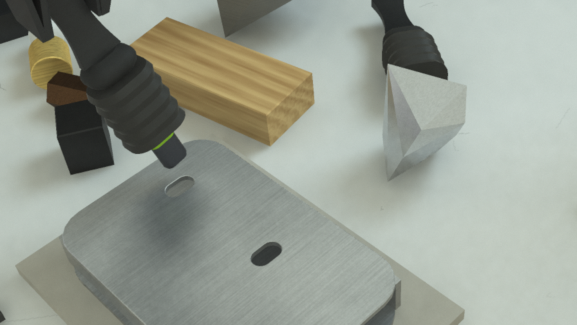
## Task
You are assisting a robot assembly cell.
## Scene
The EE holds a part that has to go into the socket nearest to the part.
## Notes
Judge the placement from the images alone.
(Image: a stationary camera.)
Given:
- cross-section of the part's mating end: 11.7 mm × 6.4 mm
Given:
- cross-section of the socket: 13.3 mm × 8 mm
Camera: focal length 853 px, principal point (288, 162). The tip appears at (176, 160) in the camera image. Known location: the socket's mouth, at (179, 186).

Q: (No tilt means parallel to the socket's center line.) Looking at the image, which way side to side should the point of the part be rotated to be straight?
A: Left
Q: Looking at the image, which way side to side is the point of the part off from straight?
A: Right
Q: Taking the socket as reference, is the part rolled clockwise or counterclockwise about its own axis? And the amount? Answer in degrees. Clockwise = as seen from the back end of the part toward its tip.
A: Clockwise, 3°
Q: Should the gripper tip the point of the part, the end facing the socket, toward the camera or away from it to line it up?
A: Away from it
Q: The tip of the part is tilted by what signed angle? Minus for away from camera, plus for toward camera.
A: +10°
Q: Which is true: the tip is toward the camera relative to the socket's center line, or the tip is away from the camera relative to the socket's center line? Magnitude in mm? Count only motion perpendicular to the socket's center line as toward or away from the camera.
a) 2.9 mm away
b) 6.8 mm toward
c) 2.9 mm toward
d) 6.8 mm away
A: d
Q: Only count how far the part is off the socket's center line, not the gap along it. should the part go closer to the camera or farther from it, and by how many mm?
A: closer to the camera, 6.8 mm
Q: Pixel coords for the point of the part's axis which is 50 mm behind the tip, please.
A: (110, 68)
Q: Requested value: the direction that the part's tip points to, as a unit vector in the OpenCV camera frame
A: [0.43, 0.70, 0.58]
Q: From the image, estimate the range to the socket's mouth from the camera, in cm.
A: 35.5 cm
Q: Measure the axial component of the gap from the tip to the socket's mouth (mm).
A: 8.2 mm
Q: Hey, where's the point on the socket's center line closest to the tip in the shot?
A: (176, 172)
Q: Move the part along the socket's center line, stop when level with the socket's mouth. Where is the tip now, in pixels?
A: (180, 174)
